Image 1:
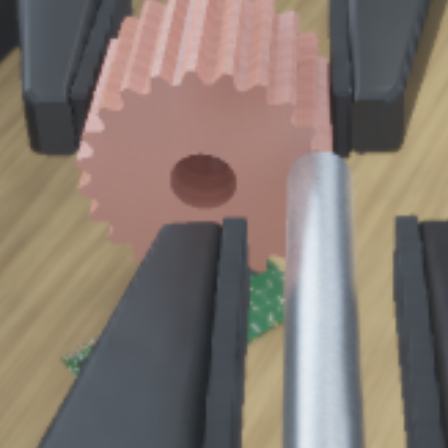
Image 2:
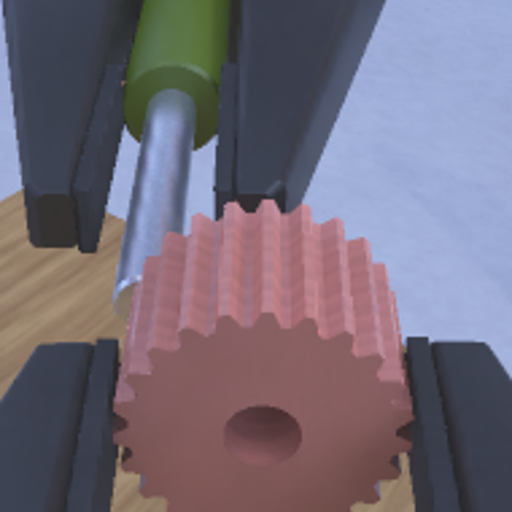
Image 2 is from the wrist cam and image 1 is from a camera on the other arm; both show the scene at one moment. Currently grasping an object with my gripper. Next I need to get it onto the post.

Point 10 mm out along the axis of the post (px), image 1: (319, 124)

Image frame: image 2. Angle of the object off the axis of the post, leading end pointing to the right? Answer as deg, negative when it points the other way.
1
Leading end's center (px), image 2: (263, 314)
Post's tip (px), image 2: (144, 304)
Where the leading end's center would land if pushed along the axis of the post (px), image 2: (263, 311)
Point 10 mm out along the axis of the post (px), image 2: (136, 364)
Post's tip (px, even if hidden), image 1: (320, 176)
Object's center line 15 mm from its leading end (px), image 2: (262, 405)
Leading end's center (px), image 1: (203, 181)
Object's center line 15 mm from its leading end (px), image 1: (214, 105)
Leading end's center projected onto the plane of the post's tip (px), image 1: (202, 184)
